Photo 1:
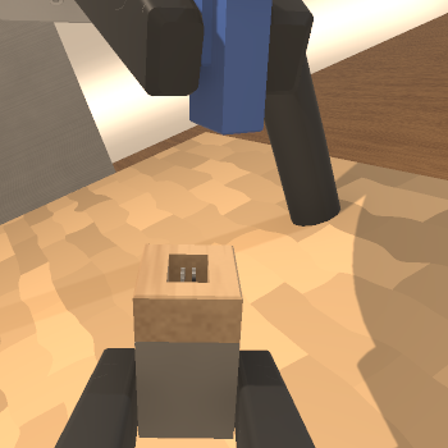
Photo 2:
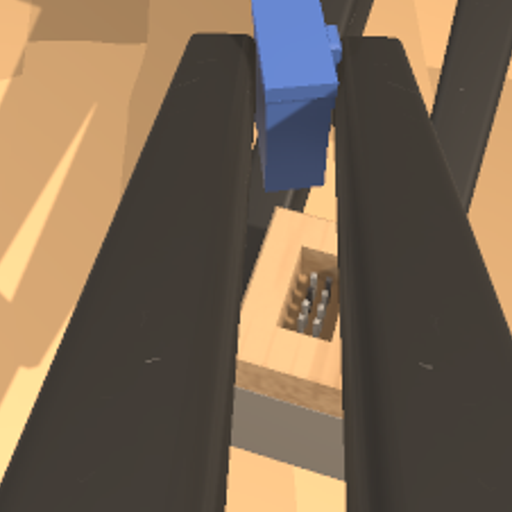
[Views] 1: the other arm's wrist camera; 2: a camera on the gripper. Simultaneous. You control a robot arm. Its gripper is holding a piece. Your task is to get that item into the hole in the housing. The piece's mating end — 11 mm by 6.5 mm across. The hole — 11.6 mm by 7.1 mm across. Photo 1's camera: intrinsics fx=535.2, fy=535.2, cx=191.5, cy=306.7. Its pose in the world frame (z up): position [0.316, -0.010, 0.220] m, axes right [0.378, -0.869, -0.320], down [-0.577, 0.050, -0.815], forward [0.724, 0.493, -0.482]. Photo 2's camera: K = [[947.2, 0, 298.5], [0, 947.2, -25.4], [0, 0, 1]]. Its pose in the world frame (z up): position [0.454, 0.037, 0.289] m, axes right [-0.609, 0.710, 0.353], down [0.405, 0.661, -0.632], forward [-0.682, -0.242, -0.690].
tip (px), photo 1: [224, 126]
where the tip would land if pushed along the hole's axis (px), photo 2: [284, 260]
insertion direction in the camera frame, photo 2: [-0.02, 0.72, 0.69]
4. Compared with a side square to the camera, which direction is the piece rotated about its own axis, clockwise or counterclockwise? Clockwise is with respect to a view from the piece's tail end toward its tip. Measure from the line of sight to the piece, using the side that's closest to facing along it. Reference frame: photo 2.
counterclockwise
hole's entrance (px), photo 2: [315, 292]
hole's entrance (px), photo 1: [188, 267]
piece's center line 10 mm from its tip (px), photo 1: [227, 51]
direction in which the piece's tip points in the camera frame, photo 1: [-0.01, 0.87, 0.49]
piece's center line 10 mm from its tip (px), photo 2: [290, 92]
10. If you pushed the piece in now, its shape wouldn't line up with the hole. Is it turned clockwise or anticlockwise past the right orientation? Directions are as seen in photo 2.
It's turned anticlockwise past it.
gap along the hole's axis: 24.3 mm
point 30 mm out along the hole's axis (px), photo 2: [326, 152]
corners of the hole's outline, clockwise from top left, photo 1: [169, 254], [207, 254], [209, 282], [166, 282]
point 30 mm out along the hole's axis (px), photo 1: [190, 81]
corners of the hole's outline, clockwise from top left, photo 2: [301, 245], [353, 260], [331, 342], [275, 326]
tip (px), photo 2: [287, 149]
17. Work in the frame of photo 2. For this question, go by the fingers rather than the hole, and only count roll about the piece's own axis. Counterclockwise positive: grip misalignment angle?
+9°
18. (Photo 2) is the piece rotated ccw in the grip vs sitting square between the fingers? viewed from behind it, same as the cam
yes
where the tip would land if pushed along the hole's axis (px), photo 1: [218, 275]
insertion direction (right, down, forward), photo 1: [-0.02, 0.88, 0.48]
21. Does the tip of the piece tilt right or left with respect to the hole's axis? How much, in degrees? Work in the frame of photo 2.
1° left
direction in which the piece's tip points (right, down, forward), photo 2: [-0.03, 0.73, 0.69]
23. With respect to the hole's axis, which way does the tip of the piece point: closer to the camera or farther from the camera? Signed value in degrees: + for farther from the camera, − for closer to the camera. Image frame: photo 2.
0
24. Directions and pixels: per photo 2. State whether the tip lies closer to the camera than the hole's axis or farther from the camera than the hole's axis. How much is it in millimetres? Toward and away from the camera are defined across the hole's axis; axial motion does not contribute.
4.2 mm farther
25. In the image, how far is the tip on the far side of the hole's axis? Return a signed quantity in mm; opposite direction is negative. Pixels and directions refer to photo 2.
4.2
